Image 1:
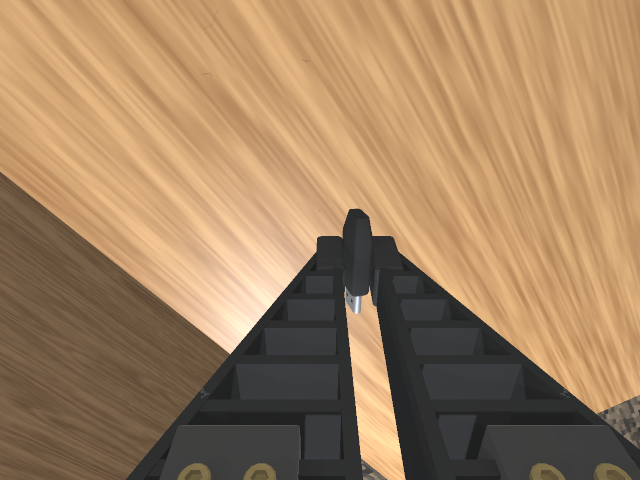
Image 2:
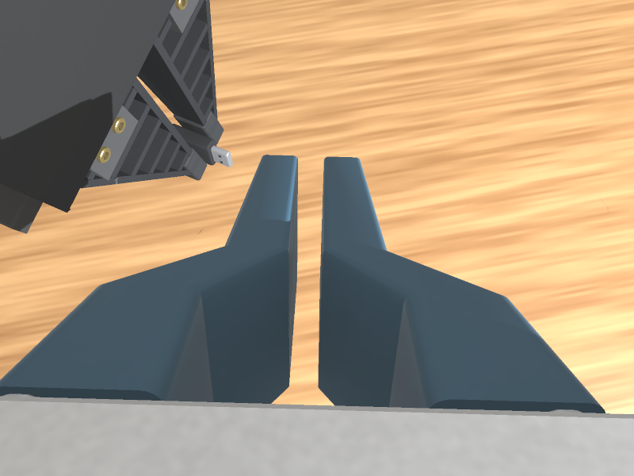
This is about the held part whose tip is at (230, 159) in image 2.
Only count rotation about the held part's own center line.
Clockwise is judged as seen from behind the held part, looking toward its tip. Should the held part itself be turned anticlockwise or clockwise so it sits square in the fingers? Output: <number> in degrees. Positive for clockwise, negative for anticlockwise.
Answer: 17.2
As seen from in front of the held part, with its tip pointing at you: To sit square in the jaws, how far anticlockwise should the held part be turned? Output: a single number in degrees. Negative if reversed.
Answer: 17.2
